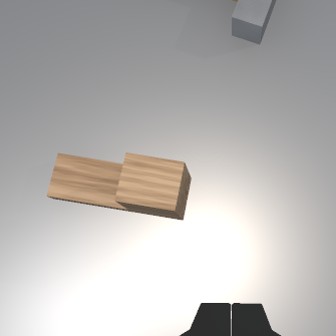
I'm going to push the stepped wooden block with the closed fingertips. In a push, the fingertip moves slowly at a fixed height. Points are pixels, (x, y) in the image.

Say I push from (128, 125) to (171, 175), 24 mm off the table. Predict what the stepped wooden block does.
It slides, and turns clockwise by about 30° (seen from above).
